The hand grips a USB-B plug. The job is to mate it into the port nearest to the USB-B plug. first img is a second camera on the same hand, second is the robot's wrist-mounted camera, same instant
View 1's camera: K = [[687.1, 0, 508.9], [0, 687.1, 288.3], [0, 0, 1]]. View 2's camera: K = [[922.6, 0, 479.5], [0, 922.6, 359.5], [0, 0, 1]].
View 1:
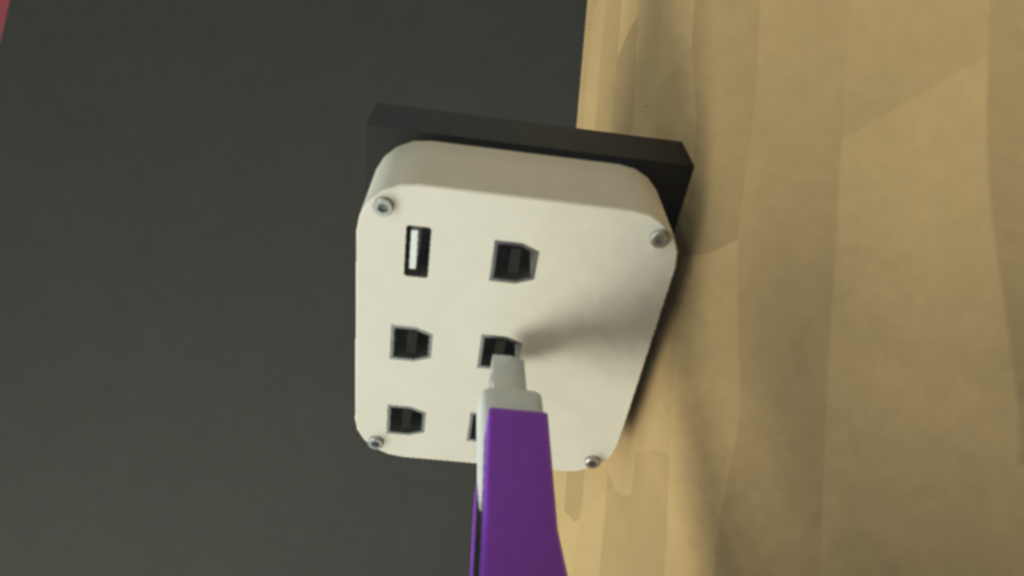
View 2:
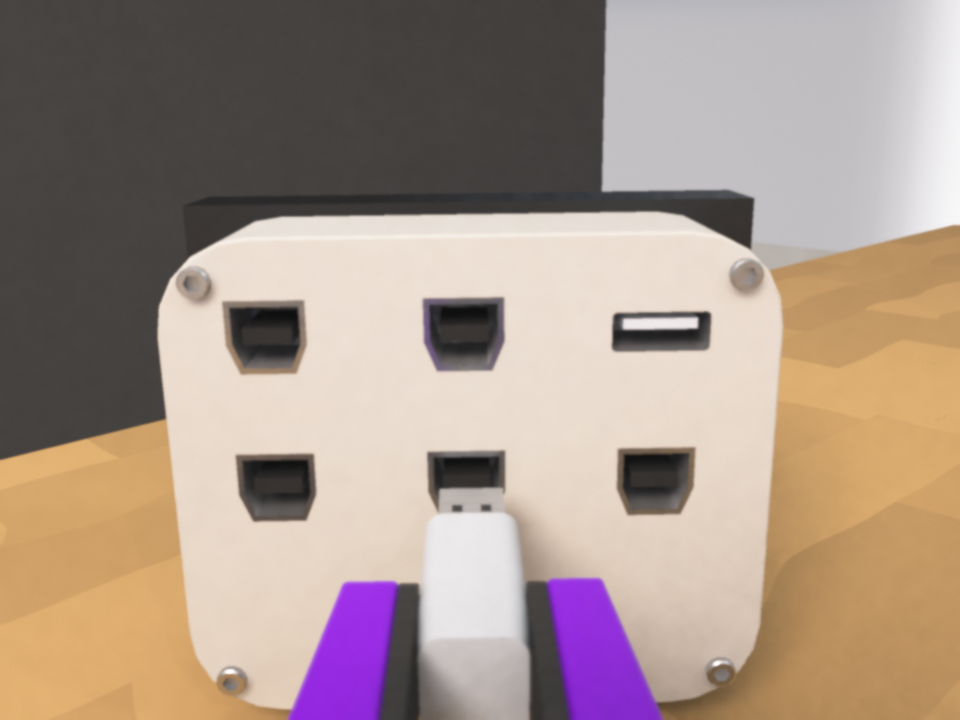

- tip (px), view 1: (506, 368)
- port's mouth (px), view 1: (499, 353)
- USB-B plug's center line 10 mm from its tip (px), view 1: (508, 399)
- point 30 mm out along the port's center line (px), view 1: (497, 451)
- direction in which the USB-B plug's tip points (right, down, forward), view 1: [-0.05, -0.58, 0.82]
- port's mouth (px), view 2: (466, 484)
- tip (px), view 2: (471, 513)
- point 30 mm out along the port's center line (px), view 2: (466, 600)
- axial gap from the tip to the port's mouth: 5.7 mm
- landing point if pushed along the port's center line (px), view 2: (471, 495)
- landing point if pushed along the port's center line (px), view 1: (506, 351)
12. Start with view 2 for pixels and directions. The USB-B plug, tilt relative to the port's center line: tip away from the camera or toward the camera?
toward
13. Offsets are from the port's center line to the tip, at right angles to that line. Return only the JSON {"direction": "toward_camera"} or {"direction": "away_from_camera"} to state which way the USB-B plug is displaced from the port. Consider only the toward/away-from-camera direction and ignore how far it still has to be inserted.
{"direction": "away_from_camera"}
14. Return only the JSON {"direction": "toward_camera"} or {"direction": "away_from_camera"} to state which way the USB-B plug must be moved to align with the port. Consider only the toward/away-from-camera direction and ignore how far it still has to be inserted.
{"direction": "toward_camera"}
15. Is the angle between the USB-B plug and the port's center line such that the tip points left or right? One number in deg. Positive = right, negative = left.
-0.1
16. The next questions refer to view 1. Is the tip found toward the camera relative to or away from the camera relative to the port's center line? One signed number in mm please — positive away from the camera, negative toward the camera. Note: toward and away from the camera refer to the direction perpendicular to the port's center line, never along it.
-0.4
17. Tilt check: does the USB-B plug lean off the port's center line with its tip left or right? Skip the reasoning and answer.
left
